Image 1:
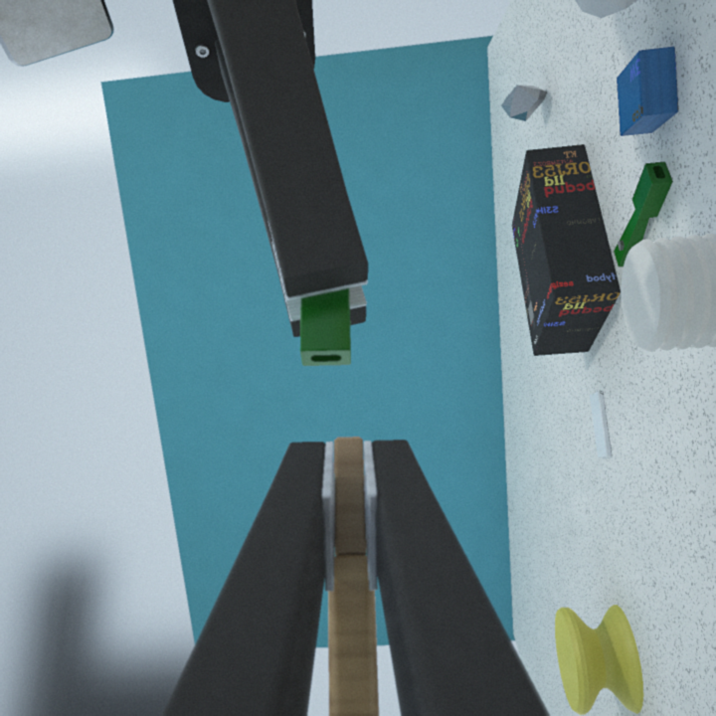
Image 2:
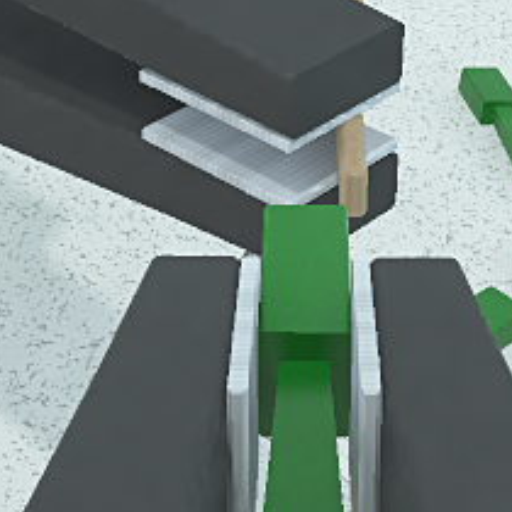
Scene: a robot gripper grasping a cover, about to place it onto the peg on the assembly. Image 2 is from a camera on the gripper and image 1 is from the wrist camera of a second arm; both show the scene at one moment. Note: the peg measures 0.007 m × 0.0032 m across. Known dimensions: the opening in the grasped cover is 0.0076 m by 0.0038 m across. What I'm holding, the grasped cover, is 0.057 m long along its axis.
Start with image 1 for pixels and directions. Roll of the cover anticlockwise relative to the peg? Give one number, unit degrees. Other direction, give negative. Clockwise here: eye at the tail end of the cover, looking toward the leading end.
0
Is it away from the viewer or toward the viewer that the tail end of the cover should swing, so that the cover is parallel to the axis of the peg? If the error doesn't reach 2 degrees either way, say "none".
none
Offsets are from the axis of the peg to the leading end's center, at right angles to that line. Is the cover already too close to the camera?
Yes
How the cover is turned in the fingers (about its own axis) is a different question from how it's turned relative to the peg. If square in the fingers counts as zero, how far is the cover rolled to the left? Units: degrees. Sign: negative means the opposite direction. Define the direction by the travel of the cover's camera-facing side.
0
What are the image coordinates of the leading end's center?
[326, 358]
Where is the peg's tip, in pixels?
[348, 438]
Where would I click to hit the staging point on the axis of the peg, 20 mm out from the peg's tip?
[347, 364]
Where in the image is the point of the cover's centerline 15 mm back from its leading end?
[325, 306]
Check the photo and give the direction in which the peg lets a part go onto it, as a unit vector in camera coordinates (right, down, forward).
[0.03, 0.88, -0.47]
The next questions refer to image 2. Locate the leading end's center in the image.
[305, 253]
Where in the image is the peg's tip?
[353, 196]
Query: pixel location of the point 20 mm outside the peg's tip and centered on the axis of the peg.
[361, 299]
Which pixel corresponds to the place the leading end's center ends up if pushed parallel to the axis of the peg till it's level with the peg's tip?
[303, 158]
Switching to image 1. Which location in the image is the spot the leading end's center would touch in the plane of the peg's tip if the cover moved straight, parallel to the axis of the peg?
[326, 429]
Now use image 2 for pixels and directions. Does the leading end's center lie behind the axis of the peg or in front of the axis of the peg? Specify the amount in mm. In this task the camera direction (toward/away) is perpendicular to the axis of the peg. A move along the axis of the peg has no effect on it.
In front, 5.5 mm
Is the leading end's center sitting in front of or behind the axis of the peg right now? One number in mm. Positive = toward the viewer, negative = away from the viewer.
+5.5
